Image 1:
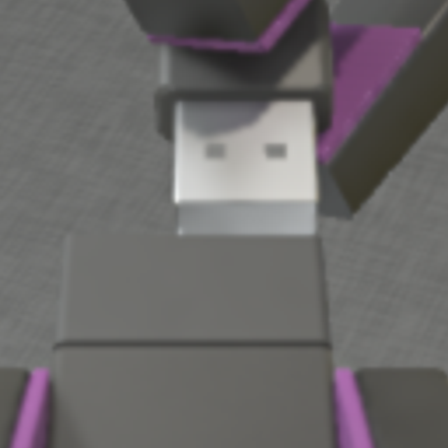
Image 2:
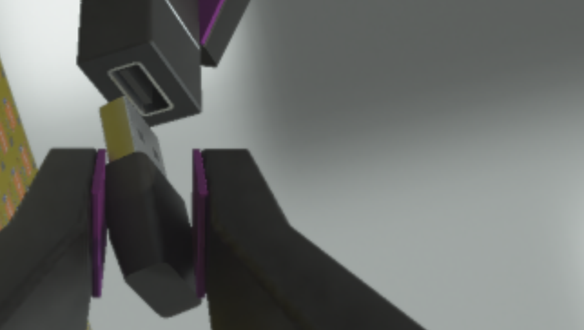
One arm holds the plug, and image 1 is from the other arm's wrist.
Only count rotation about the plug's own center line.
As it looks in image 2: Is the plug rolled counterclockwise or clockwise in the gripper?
Counterclockwise
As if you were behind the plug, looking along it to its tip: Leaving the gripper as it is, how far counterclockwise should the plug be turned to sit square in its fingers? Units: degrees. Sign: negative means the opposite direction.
-25
